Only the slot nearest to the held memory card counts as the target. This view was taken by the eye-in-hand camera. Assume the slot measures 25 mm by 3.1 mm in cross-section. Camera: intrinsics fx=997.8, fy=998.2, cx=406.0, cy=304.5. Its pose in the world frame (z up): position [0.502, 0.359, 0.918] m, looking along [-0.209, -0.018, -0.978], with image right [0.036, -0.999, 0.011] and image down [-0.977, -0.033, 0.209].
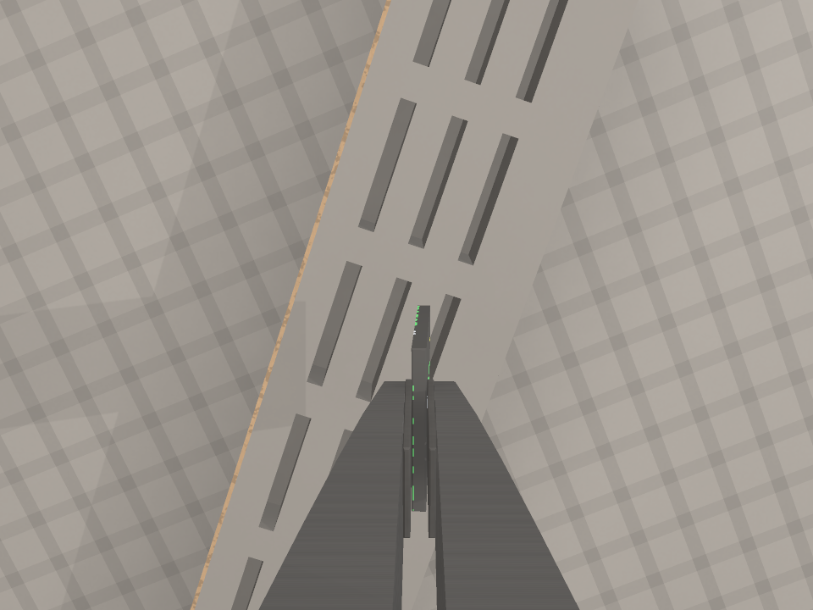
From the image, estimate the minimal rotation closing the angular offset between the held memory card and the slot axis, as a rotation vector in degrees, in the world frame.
[3, -1, 0]

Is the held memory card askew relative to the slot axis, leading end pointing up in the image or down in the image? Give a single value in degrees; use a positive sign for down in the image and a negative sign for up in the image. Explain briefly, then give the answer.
Leading end at (423, 373)
30 mm back along its center line: (419, 427)
If it were straight, that would be at (429, 431)
The difference has a component of 4.3 px up in the image
At about 6.66 px/mm, that's 4.3 / 6.66 = 0.6 mm
Its back end leans asin(0.6 / 30) = 1° that way, so its leading end points down in the image
So: 1

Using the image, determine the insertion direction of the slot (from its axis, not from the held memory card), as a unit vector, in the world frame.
[0.00, 0.00, -1.00]

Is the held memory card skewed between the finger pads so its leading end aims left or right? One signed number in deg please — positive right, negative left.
1

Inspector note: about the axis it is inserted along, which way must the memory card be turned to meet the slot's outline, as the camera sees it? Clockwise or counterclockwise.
clockwise

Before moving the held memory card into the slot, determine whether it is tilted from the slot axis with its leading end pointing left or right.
Right

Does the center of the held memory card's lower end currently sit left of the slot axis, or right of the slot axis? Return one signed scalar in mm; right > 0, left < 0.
-2.2

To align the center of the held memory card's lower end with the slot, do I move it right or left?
Right

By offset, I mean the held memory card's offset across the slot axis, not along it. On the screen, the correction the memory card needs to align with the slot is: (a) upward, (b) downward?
(b) downward

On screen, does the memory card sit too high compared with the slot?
Yes
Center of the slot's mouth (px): (432, 356)
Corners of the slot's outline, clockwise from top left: (445, 293), (461, 298), (418, 417), (403, 412)
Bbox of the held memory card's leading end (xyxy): [417, 305, 430, 440]
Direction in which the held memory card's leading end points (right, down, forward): [0.04, -0.19, 0.98]
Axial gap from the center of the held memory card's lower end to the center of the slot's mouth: 20.4 mm
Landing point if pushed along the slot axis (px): (420, 344)
